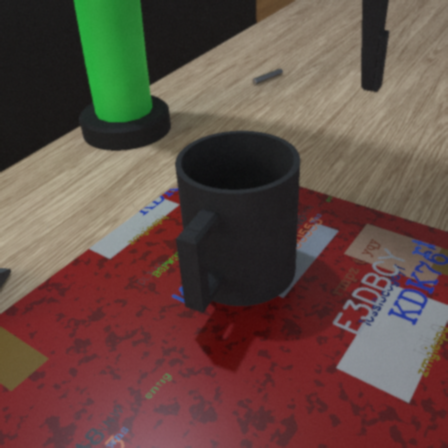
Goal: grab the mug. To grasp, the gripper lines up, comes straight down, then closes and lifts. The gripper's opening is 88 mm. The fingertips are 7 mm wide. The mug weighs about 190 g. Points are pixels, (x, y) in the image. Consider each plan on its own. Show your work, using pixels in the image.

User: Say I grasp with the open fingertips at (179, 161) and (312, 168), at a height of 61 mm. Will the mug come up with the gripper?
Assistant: Way in: clear.
The fingers overlap it by 22 mm from their tips.
They meet a corner or a slope.
That's too steep for friction to hold.
Answer: No

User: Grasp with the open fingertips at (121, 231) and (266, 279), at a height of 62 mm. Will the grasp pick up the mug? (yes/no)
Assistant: Way in: clear.
The fingers overlap it by 10 mm from their tips.
Width at the pads: 11 mm
Once gripped, the pads press on it head-on.
Weight: about 190 g
Center of mass: (235, 230), 56 mm horizontally from the middle of where it's gripped
The pads can hold that.
Answer: yes

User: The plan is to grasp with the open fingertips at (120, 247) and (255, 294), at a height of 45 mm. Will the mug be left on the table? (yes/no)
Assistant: Way in: clear.
The fingers overlap it by 26 mm from their tips.
Width at the pads: 11 mm
Once gripped, the pads press on it head-on.
Weight: about 190 g
Center of mass: (235, 230), 54 mm horizontally from the middle of where it's gripped
The pads can hold that.
Answer: no

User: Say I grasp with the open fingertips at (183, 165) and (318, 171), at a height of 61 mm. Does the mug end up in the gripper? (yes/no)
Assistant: Way in: clear.
The fingers overlap it by 22 mm from their tips.
They meet a corner or a slope.
That's too steep for friction to hold.
Answer: no

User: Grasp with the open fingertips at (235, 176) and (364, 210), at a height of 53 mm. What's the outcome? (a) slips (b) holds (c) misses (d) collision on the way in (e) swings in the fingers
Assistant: Way in: a finger hits the mug at (233, 134).
Answer: d
